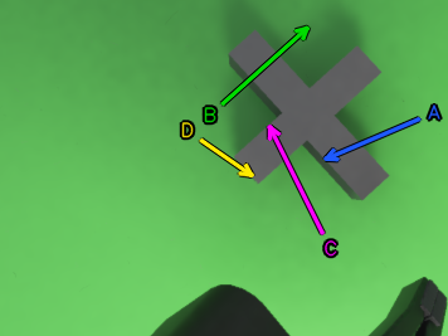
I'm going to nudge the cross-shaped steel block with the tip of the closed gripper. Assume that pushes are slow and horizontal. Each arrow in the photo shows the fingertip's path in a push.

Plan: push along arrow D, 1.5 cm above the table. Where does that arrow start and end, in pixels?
From (201, 140) to (251, 175)

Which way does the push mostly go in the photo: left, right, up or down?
right

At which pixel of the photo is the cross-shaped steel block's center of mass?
(305, 117)

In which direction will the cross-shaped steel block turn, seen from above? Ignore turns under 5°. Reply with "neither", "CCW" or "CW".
CCW
